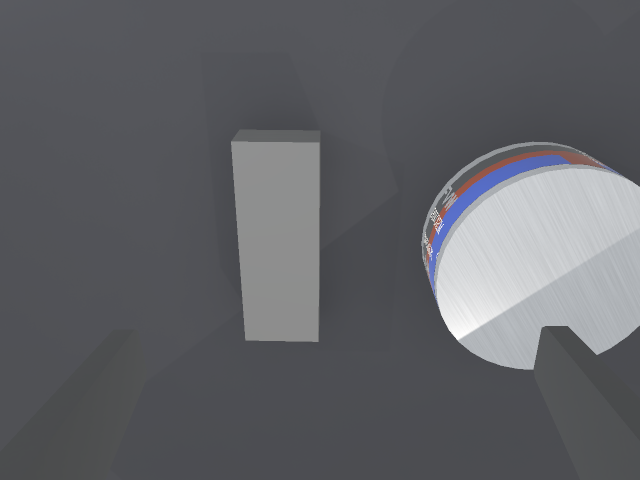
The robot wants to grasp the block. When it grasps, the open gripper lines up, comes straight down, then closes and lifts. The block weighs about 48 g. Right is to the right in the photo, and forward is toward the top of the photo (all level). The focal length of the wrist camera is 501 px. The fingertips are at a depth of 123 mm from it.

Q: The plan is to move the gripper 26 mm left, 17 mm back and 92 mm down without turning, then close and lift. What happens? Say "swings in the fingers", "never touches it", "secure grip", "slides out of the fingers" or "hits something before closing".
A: secure grip

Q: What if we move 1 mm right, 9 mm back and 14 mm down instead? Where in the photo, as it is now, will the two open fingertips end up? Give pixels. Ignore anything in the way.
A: (169, 343) and (516, 341)

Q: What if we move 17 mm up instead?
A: (116, 399) and (566, 397)

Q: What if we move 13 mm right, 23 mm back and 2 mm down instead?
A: (204, 414) and (566, 413)

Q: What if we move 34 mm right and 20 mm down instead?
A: (284, 309) and (632, 306)

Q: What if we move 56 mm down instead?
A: (197, 249) and (477, 246)

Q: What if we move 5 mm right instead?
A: (163, 351) and (559, 348)

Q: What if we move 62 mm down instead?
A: (201, 242) and (473, 238)
